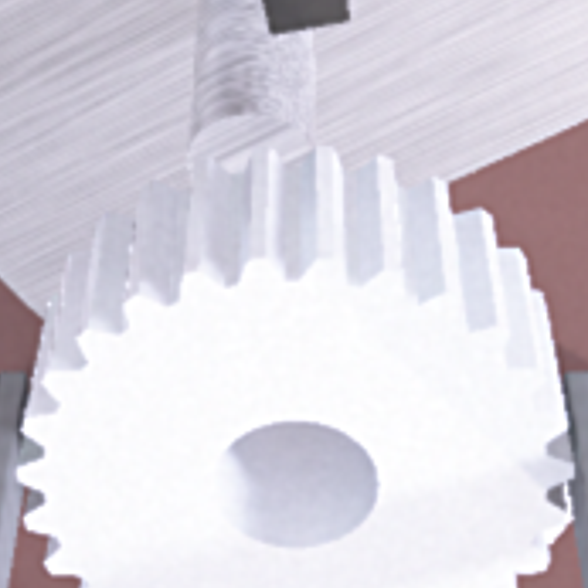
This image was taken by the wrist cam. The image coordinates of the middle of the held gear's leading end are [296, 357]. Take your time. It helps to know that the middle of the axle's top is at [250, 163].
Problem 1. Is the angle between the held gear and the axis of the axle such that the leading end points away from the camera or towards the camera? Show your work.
If it were straight, the held gear would be seen about 49° from end-on
It's seen about 41° from end-on
Its back end leans 49 - 41 = 8° towards the camera, so its leading end points away from the camera
Answer: away
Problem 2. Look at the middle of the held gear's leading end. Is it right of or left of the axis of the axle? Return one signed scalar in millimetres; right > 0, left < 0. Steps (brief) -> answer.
Leading end at [296, 357], axle at [250, 163]
Gap along the axis ≈ 23.3 mm
Pushed straight on, it lands at [296, 162]
Its miss has a component of 45.5 px right
Scale that way ≈ 10.66 px/mm
Offset = 45.5 / 10.66 = 4.3 mm
Answer: 4.3
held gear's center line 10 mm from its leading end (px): [295, 445]
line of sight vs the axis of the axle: 43°
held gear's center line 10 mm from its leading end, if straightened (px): [296, 459]
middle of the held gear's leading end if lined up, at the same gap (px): [244, 358]
